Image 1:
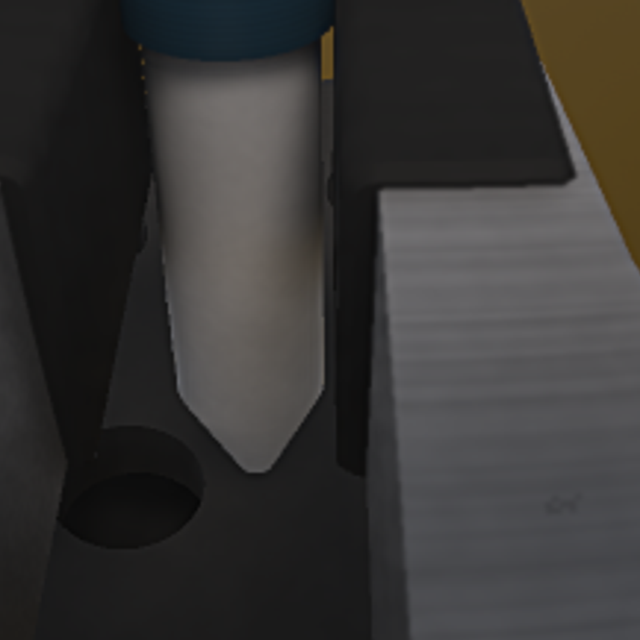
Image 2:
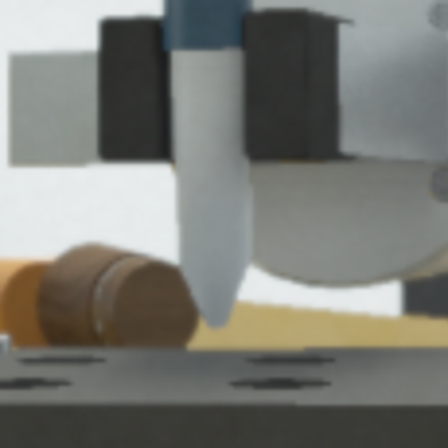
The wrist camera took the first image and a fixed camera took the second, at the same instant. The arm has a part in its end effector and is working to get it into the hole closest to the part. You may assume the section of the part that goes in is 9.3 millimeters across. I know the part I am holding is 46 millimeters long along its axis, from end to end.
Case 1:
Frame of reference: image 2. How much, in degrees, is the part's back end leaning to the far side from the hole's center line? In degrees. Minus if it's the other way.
-4
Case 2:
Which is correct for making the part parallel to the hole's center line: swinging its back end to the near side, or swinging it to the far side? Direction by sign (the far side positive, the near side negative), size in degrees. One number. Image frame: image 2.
+4
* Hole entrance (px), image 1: (125, 485)
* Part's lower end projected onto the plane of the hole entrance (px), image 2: (217, 358)
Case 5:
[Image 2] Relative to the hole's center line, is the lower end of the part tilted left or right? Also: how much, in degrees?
Right, 1°
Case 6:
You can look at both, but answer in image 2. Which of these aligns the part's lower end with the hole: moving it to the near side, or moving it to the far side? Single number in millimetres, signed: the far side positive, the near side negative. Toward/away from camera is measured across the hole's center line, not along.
-3
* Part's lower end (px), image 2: (216, 327)
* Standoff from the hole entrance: 4 mm
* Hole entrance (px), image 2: (289, 360)
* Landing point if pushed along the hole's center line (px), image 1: (258, 492)
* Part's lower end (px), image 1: (256, 460)
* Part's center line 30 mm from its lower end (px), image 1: (233, 83)
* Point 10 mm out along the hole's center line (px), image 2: (289, 278)
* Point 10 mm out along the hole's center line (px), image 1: (106, 399)
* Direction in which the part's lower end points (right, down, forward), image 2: [0.03, 1.00, 0.09]
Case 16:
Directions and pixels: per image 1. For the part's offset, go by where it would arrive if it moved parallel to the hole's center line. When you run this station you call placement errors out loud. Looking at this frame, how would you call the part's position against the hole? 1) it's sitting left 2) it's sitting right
2
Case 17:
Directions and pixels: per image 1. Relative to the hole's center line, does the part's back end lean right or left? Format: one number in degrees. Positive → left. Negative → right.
0
